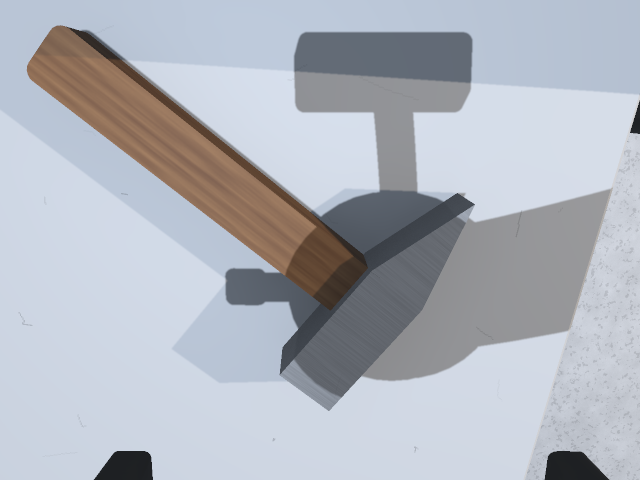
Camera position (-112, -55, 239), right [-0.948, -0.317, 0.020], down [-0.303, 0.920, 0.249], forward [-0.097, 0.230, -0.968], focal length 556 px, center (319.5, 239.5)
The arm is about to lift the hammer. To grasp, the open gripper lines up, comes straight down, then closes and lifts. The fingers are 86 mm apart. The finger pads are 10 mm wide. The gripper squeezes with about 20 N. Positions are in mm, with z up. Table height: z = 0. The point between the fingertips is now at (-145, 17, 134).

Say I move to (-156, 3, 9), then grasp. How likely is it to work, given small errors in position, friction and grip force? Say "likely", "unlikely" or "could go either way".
could go either way
